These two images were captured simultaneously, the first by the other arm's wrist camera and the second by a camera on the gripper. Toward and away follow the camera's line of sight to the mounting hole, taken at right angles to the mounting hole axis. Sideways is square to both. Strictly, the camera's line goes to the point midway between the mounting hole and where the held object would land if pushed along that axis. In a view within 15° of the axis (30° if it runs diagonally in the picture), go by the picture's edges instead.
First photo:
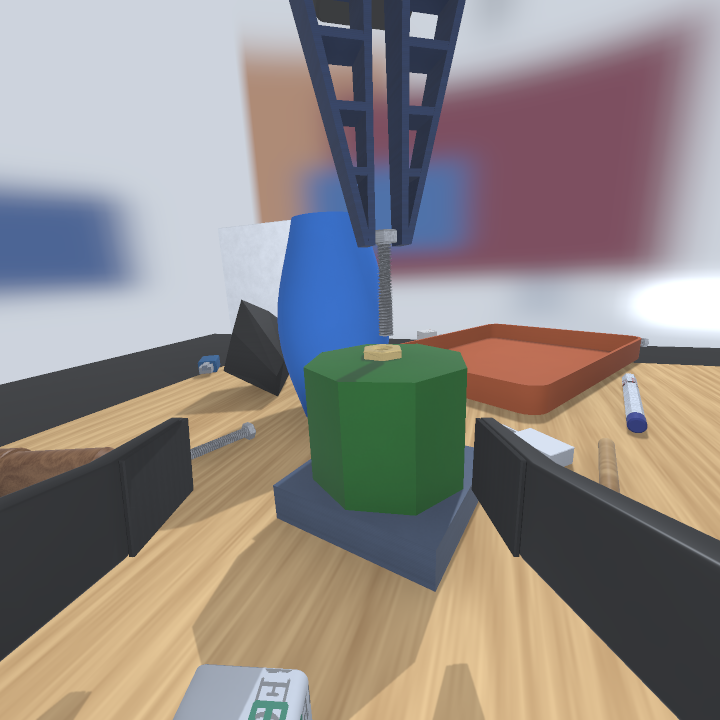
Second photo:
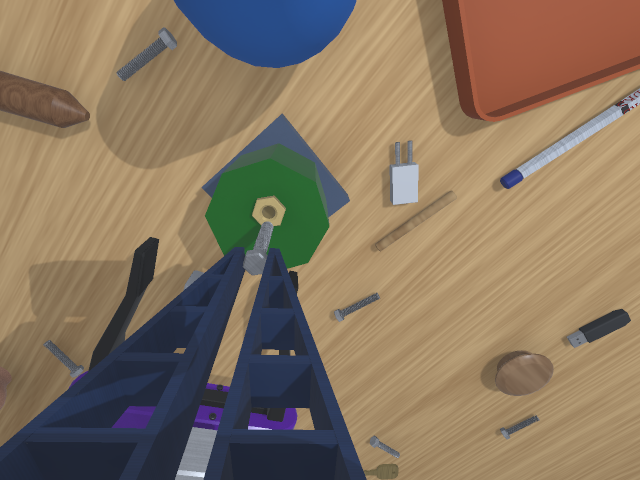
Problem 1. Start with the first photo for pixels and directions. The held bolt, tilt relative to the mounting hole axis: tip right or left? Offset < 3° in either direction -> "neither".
neither
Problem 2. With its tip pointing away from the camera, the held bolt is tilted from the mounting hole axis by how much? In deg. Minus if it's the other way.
0
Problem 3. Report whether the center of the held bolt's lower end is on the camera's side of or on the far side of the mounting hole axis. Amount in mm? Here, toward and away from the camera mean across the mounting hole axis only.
camera's side, 5 mm
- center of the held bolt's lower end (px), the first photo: (386, 335)
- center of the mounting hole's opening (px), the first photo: (382, 347)
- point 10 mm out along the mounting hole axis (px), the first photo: (381, 323)
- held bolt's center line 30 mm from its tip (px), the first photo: (384, 255)
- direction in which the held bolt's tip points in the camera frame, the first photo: [0.05, 0.97, 0.24]
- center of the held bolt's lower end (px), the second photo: (267, 226)
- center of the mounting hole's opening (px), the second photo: (268, 213)
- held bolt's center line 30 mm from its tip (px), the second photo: (258, 254)
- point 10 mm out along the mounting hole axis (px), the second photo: (266, 220)
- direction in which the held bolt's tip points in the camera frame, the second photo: [-0.02, -0.43, 0.90]
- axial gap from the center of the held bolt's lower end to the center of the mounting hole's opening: 6 mm
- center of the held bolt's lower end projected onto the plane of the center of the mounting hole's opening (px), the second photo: (269, 222)
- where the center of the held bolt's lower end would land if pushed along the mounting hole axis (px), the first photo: (386, 350)
